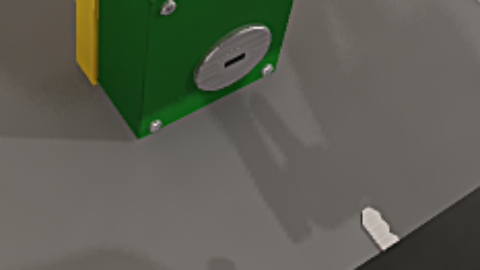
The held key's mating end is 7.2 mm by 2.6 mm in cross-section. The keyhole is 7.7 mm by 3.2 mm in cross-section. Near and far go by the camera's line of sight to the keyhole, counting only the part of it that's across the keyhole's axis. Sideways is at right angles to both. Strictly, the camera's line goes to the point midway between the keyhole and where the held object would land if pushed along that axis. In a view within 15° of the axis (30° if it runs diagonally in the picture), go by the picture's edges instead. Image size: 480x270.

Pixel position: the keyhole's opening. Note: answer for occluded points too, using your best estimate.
(234, 60)
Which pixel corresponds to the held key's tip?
(364, 210)
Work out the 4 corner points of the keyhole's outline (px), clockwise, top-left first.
(225, 62), (245, 52), (244, 58), (224, 68)
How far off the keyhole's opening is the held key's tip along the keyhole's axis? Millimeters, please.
65.1 mm
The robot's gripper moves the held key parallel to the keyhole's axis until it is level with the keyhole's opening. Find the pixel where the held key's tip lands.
(236, 48)
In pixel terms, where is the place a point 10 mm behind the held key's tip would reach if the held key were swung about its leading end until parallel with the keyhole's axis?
(385, 237)
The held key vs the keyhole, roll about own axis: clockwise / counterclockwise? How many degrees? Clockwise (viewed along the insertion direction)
Can't tell exactly from this view: probably between 32° clockwise and 7° counterclockwise. A closer look or another angle would help.
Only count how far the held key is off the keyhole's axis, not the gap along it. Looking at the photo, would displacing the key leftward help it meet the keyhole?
Yes
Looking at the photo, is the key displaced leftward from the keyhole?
No
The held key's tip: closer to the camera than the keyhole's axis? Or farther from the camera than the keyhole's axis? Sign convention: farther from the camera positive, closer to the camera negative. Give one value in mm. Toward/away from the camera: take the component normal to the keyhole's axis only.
-5.8
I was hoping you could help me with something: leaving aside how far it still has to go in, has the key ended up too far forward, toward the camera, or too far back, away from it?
forward
